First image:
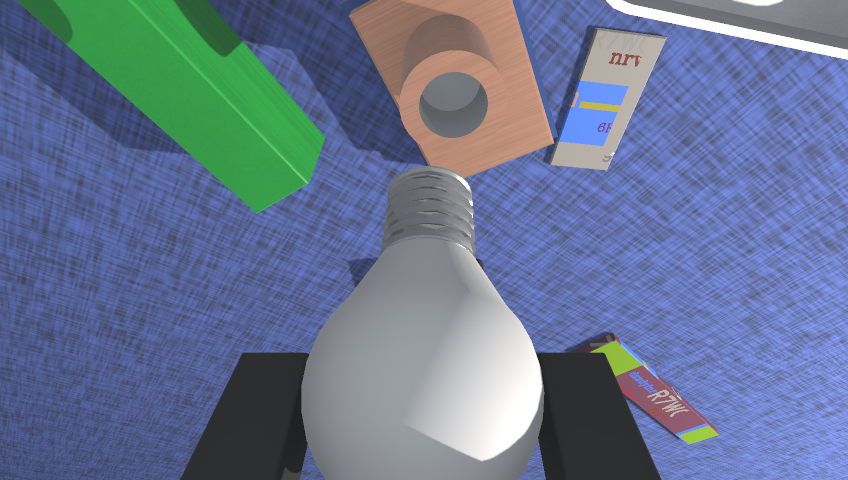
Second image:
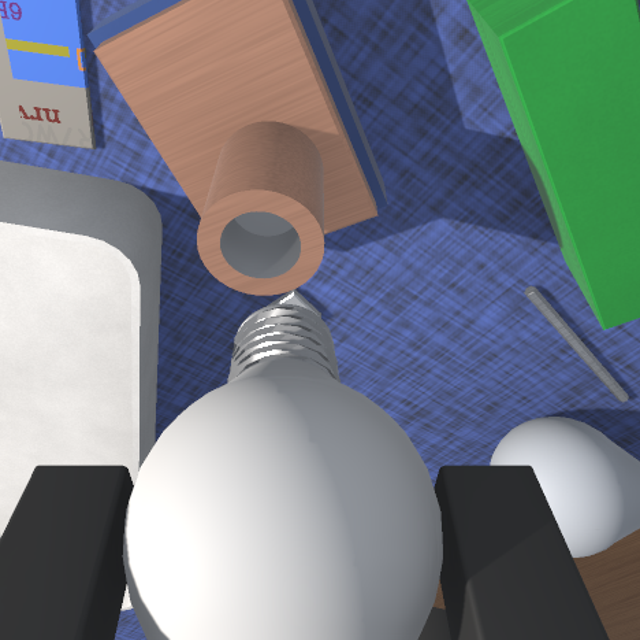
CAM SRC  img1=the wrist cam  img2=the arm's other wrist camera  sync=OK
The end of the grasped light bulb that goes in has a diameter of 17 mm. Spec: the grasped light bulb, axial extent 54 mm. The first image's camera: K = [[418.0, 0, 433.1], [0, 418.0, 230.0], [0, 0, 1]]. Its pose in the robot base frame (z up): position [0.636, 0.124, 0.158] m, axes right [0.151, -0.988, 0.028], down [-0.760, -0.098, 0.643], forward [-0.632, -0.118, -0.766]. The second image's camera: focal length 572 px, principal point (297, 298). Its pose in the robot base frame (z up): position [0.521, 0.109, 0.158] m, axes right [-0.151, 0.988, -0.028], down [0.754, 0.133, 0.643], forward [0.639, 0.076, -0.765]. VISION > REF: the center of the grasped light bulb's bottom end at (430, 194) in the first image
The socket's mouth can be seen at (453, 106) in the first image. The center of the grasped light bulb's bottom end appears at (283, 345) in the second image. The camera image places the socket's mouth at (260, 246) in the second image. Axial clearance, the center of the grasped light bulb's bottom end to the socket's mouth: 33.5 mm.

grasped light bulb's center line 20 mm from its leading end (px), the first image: (427, 282)
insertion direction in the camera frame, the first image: [-0.03, -0.64, 0.77]
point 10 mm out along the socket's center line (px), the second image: (256, 274)
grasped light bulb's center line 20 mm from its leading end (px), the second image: (284, 424)
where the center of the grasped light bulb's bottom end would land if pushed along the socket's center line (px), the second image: (291, 233)
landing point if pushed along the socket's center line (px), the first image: (427, 119)

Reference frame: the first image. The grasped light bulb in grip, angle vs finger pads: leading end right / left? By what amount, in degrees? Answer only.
1° right

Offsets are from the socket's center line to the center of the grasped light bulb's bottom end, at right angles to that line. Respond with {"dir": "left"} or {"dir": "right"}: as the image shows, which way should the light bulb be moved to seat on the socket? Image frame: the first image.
{"dir": "right"}

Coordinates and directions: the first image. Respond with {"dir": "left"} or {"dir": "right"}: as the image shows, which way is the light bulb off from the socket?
{"dir": "left"}

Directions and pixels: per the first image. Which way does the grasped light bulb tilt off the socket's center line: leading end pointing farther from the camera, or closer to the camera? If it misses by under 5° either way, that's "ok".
closer

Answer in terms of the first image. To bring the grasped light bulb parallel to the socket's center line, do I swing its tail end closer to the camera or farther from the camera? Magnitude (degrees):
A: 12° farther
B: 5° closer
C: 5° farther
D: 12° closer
D

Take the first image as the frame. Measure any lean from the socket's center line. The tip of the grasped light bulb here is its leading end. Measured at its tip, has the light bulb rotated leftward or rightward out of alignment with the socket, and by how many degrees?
Rightward, 4°

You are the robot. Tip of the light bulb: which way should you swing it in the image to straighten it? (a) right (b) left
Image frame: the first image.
b

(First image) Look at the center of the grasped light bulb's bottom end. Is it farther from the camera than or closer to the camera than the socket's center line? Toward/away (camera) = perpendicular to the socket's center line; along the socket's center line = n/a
farther

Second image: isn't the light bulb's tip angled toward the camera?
no

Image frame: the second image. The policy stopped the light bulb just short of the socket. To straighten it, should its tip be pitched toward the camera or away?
Its tip should be pitched toward the camera.
